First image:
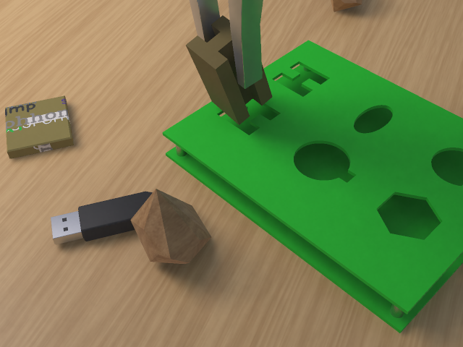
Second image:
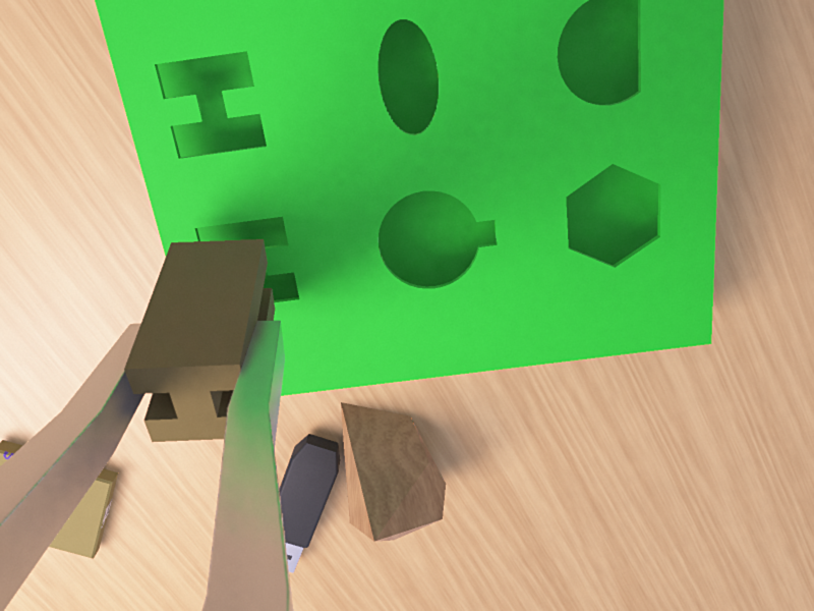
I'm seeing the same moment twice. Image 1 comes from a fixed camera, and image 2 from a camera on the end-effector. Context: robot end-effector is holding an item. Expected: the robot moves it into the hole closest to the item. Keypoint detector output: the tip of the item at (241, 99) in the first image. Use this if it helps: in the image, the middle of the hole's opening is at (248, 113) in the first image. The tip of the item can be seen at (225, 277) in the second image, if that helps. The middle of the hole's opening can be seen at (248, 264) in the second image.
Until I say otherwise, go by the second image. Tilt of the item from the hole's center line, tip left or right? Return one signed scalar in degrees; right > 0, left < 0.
-3

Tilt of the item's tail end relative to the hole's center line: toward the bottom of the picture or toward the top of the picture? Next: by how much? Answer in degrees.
Down, 18°

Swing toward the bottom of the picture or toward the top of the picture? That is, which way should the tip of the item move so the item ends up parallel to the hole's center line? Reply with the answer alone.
Down

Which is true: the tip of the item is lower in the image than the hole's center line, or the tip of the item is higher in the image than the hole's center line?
Lower

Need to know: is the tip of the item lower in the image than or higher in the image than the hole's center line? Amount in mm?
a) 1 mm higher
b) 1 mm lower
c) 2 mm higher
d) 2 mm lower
b

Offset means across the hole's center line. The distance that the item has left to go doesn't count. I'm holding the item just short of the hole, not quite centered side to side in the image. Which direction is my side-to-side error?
Leftward.

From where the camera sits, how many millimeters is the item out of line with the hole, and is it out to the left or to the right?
4 mm, to the left

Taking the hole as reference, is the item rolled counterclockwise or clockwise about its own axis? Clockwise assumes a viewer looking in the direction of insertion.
Clockwise

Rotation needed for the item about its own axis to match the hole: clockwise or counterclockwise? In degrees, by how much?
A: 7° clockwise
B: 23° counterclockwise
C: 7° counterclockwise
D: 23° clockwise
C

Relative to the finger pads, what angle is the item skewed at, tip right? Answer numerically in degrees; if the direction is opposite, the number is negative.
-2
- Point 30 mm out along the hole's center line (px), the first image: (248, 61)
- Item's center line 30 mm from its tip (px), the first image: (225, 57)
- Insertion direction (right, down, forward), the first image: [0.03, 0.69, 0.72]
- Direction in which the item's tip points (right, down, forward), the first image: [0.25, 0.50, 0.83]
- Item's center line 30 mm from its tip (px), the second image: (202, 368)
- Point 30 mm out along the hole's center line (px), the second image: (217, 311)
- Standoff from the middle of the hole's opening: 7 mm
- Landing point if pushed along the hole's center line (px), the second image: (231, 268)
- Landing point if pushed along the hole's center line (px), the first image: (241, 110)

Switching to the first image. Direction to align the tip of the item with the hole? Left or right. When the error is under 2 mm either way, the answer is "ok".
Right

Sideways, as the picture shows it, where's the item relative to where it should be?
Too far left
